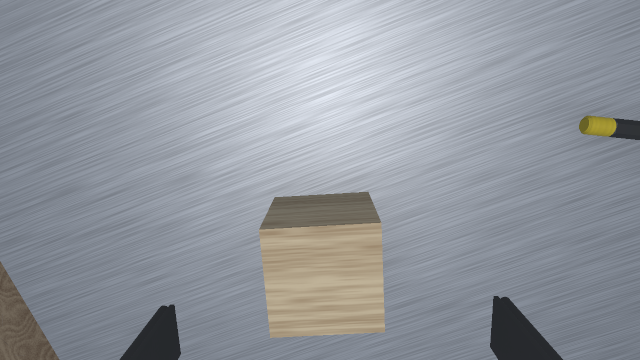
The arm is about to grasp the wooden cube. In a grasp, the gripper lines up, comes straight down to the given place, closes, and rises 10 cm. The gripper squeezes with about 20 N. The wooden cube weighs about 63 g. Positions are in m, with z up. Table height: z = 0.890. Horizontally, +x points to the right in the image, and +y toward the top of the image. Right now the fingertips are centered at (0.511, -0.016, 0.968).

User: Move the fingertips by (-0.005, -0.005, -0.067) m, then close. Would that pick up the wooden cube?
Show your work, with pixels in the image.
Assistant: Open fingertips: (220, 256) and (423, 251)
Their height above the table: 0.011 m
Way in: clear.
The fingers overlap it by 0.037 m from their tips.
Width at the pads: 0.046 m
Once gripped, the pads press on it head-on.
Weight: about 63 g
Center of mass: (324, 257), 0.004 m horizontally from the middle of where it's gripped
The pads can hold that.
Answer: Yes
